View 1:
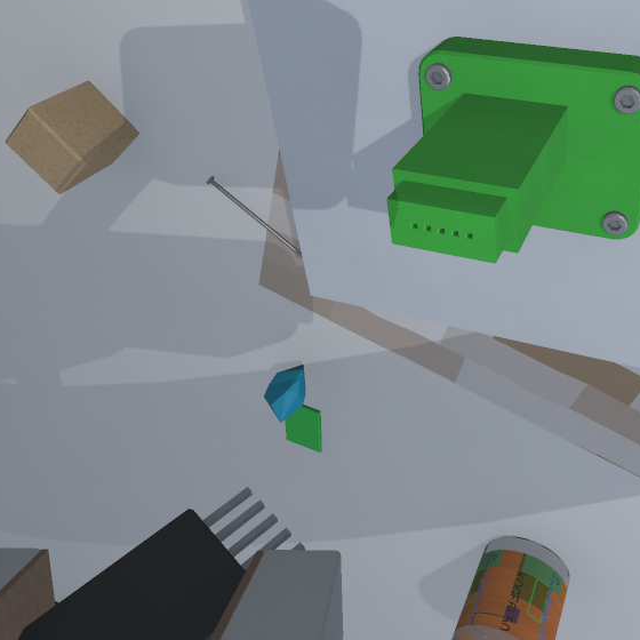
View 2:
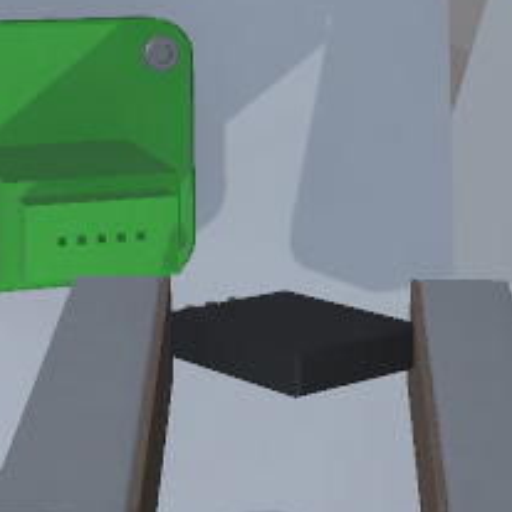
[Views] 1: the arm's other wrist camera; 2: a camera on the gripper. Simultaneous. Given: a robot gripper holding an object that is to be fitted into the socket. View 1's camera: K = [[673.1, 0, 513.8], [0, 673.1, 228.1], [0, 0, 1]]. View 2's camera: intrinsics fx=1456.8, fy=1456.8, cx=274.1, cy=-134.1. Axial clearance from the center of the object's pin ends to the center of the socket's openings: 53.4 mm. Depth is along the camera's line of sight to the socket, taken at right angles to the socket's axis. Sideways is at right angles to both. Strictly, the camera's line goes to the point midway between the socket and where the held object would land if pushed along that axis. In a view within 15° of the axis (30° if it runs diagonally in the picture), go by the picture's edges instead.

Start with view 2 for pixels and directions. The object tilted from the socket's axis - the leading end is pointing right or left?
Left

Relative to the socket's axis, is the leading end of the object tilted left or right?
Left

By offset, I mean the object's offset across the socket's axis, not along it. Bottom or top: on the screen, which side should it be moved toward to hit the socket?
bottom

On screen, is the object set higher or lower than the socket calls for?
higher
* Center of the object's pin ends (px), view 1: [275, 517]
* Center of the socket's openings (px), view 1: [441, 231]
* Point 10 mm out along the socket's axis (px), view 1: [417, 264]
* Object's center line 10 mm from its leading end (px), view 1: [190, 585]
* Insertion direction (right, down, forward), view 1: [0.30, -0.53, 0.79]
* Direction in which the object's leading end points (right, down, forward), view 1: [0.65, -0.43, 0.63]
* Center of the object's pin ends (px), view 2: [186, 309]
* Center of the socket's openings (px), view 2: [103, 238]
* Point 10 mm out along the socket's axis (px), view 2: [118, 254]
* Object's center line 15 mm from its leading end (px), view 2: [293, 340]
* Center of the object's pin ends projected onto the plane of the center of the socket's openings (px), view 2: [87, 211]
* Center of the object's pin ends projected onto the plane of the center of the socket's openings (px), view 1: [452, 250]
